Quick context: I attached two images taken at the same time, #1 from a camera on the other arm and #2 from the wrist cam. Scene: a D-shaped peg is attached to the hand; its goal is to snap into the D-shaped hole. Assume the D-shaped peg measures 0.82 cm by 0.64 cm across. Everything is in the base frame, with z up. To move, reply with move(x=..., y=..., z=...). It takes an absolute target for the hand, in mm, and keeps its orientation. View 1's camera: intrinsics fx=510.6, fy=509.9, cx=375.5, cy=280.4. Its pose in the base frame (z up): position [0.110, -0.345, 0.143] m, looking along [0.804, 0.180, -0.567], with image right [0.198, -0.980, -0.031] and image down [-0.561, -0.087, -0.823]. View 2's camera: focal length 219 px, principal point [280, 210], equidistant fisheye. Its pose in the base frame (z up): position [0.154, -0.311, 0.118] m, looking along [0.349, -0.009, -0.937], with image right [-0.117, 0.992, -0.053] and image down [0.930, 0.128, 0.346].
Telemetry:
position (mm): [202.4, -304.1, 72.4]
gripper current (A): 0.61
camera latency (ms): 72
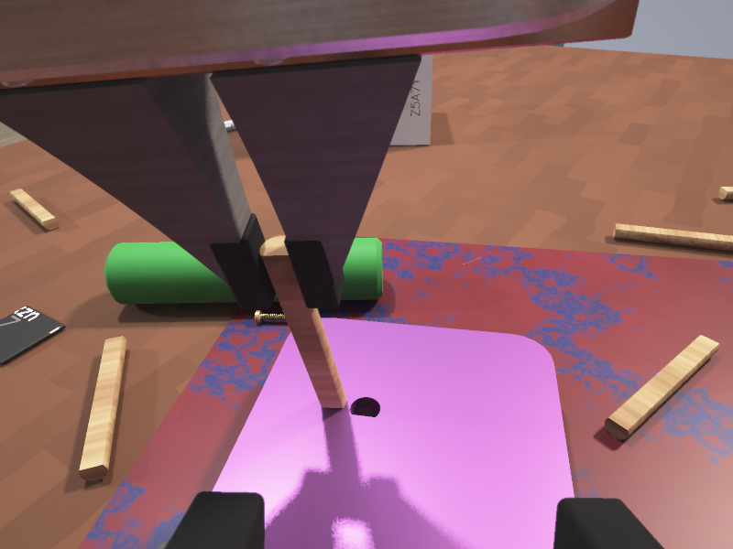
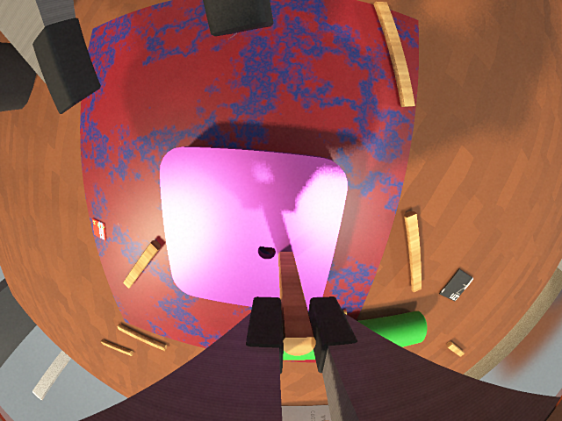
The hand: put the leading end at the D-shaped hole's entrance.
move(x=201.9, y=-314.3, z=71.5)
